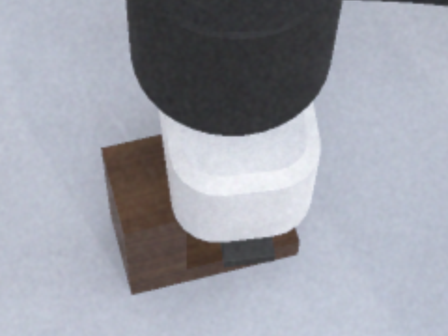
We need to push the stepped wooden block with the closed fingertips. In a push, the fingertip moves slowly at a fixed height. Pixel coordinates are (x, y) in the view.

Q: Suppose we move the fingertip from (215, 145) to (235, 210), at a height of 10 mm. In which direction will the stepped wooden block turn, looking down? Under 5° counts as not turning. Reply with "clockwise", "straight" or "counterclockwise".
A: clockwise

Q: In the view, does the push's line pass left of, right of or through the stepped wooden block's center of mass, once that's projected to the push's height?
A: Right of it

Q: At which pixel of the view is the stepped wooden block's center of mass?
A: (173, 219)

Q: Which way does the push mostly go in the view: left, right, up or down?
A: down
